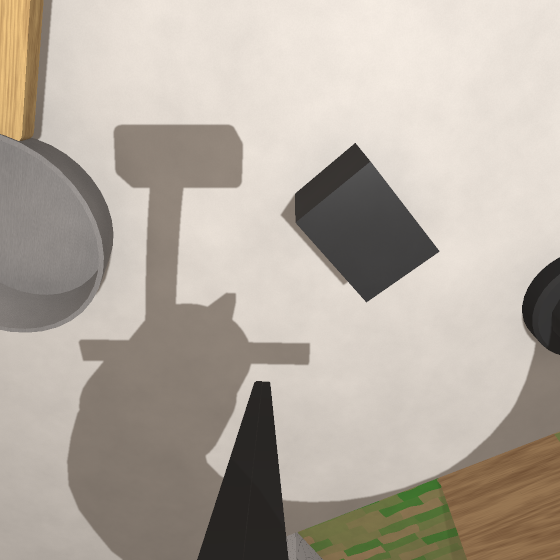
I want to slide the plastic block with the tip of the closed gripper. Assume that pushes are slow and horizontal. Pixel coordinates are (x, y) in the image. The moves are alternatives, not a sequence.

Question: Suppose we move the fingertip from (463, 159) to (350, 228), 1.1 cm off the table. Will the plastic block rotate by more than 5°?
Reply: Yes.

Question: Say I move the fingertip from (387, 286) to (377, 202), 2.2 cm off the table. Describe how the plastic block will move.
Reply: It slides, and turns counterclockwise by about 20° (seen from above).

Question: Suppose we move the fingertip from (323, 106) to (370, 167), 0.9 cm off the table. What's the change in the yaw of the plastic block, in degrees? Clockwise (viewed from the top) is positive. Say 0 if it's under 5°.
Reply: 24

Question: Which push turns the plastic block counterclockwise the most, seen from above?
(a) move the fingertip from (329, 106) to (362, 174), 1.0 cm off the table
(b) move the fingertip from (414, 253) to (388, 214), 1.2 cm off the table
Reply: (b)

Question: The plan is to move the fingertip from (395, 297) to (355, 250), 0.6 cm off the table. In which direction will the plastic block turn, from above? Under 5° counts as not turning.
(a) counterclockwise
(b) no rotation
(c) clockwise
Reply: c

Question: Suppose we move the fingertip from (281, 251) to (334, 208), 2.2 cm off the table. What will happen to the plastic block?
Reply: It slides, and turns clockwise by about 25° (seen from above).

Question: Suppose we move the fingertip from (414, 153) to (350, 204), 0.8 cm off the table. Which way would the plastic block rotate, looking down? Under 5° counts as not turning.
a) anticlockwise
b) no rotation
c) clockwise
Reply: a

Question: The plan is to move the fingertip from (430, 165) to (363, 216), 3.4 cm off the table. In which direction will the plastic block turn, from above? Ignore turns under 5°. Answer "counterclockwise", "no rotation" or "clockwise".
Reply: no rotation

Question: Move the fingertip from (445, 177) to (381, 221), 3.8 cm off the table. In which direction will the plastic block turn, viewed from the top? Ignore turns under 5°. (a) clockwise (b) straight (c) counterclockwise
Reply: a

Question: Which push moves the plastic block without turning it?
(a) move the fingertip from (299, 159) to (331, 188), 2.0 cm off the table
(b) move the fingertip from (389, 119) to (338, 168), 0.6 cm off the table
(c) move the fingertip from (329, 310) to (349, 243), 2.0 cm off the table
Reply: (a)
